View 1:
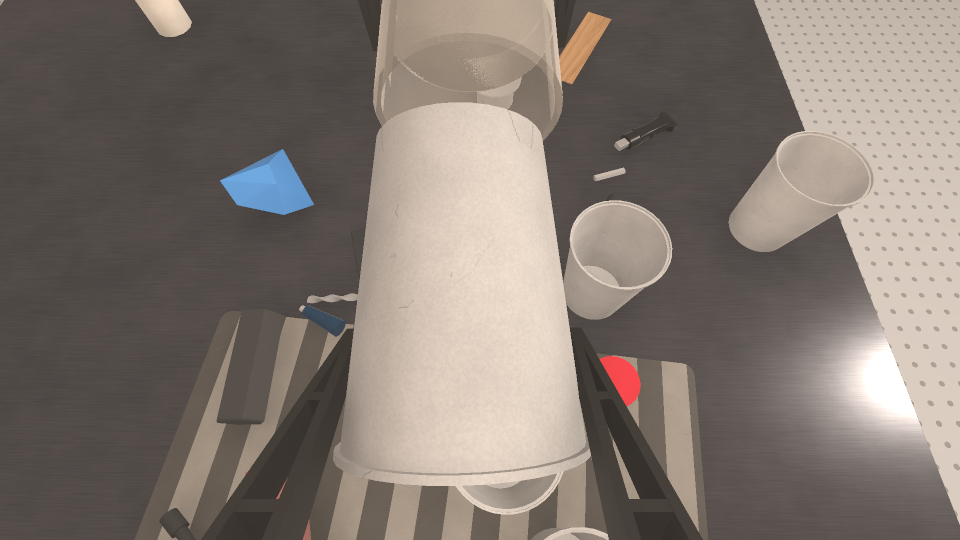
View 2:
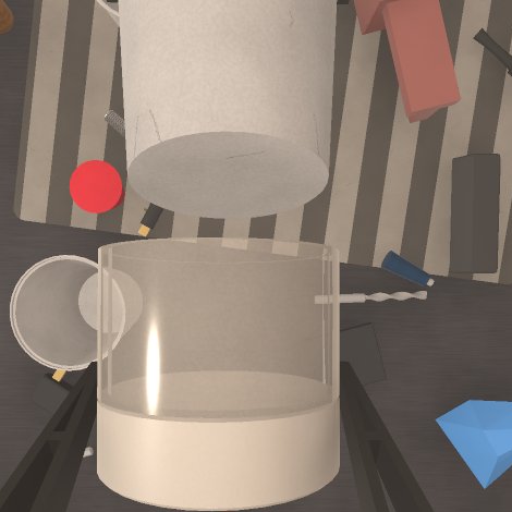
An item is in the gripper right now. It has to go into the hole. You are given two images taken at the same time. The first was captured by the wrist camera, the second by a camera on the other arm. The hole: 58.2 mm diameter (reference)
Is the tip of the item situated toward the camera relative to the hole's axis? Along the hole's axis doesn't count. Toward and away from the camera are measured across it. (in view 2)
Yes
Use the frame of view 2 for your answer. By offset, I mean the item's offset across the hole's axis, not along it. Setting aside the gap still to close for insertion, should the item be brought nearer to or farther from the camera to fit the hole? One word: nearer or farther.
farther
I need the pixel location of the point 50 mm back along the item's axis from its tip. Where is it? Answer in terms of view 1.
[462, 305]
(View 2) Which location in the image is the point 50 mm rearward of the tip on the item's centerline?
[228, 18]
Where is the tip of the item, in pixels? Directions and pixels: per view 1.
[460, 147]
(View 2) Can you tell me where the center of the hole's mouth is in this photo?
[219, 253]
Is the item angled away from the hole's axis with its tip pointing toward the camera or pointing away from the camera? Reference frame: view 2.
Toward
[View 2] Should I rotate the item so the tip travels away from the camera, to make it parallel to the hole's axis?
Yes
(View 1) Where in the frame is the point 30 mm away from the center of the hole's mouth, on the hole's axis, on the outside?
[468, 189]
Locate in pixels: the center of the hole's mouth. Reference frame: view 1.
[468, 112]
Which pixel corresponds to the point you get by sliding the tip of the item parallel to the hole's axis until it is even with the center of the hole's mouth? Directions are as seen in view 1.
[460, 102]
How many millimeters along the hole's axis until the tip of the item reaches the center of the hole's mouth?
17.6 mm
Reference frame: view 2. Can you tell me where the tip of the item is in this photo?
[228, 183]
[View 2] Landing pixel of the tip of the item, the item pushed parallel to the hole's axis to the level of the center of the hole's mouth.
[228, 251]
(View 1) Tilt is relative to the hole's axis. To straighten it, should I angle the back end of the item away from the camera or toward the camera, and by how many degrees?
Toward the camera, 10 degrees
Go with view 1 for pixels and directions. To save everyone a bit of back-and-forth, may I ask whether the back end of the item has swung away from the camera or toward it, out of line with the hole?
Away
